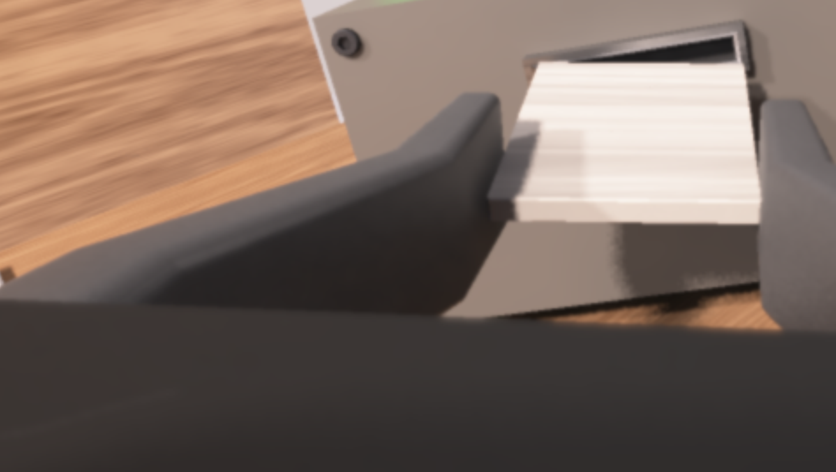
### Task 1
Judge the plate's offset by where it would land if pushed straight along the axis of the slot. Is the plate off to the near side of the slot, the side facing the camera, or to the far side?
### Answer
near

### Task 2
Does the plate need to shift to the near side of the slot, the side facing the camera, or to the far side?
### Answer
far

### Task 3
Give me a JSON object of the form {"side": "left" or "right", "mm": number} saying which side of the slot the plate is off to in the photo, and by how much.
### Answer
{"side": "right", "mm": 1.5}

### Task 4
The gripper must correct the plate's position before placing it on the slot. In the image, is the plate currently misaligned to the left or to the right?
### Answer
To the right

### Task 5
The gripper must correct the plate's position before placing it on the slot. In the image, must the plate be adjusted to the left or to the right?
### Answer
To the left

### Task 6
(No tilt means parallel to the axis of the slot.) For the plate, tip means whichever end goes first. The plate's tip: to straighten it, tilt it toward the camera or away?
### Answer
Away, by 8°.

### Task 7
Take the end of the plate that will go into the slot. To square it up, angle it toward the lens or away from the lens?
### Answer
Away from the lens

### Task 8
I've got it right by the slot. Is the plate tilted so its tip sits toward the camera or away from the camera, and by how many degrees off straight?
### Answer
Tip toward the camera, 8°

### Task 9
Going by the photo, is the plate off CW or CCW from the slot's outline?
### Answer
It's off 10° CW.

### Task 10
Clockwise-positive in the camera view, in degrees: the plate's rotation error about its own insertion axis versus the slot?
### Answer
10°

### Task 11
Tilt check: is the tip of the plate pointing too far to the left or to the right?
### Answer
left

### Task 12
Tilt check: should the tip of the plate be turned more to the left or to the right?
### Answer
right
